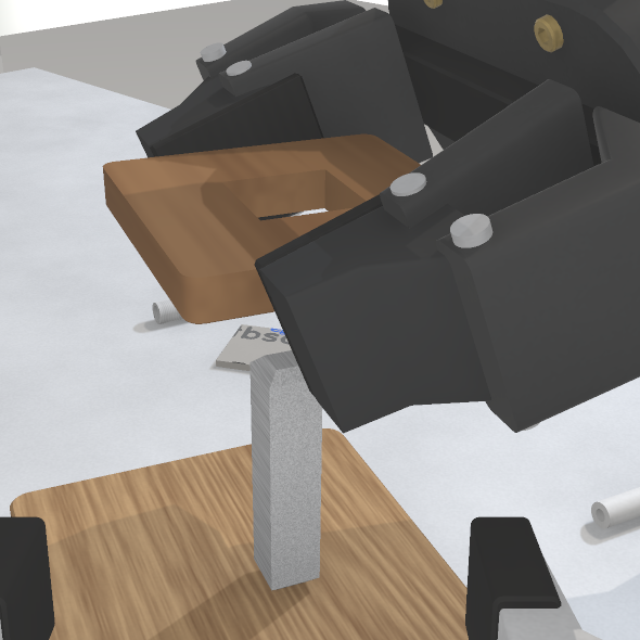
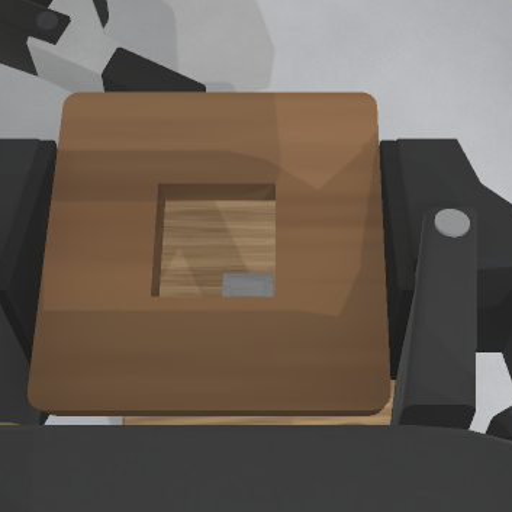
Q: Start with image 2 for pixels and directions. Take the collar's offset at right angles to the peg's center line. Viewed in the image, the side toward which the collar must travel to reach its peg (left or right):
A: Right
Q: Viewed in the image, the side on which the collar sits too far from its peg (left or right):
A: Left
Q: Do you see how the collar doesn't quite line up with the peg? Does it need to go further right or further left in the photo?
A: It needs to go further right.
